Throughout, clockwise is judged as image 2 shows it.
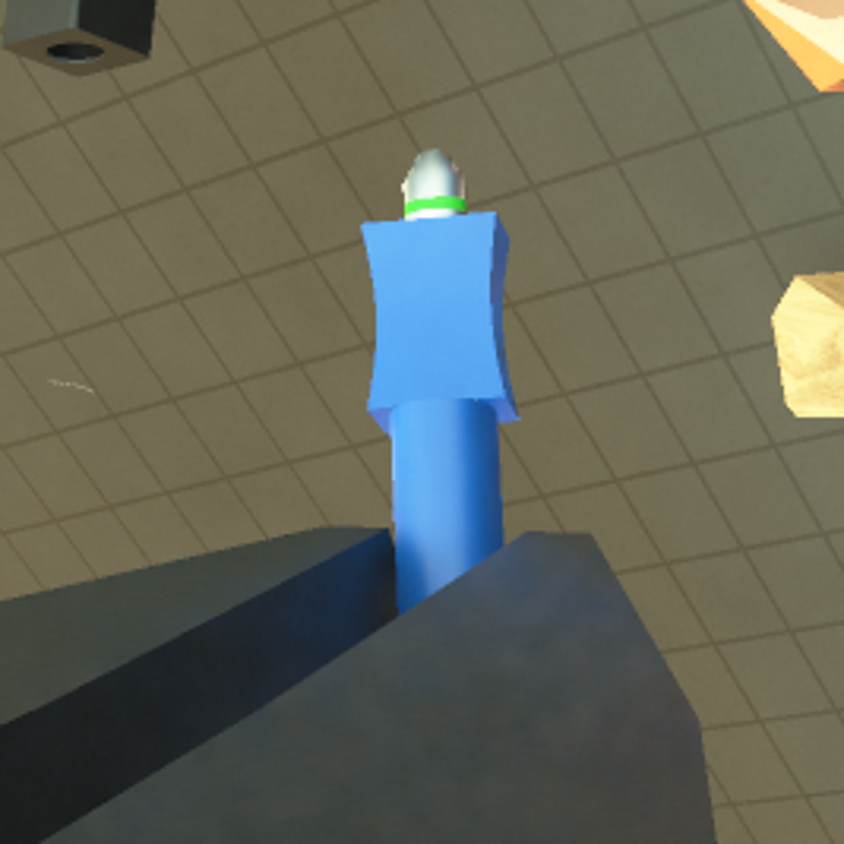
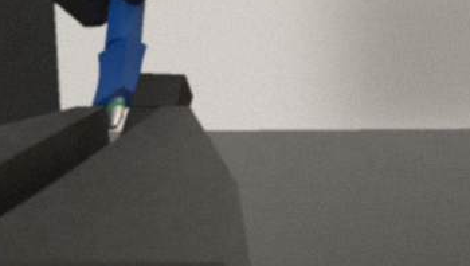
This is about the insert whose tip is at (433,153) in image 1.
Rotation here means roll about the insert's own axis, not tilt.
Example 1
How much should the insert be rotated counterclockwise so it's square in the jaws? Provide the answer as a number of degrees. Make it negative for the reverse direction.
0.3

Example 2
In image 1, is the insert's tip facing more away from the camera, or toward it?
Away
